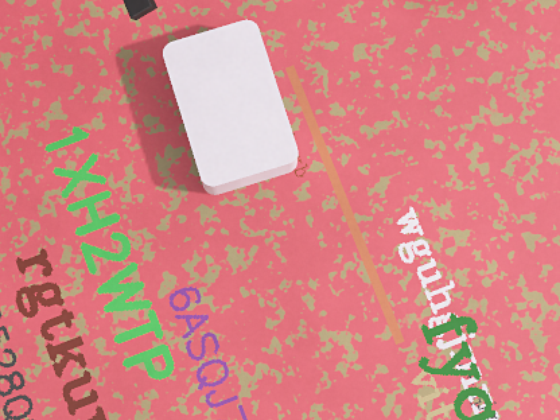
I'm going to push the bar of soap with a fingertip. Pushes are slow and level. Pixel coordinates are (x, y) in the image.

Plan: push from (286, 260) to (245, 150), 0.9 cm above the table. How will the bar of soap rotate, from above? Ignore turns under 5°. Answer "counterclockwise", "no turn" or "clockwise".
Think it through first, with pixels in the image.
In the image, it goes mostly up.
The center of mass is at (230, 107).
The push's line passes through the center of mass.
Pushing up, through the center of mass, slides it with almost no turn.
Answer: no turn
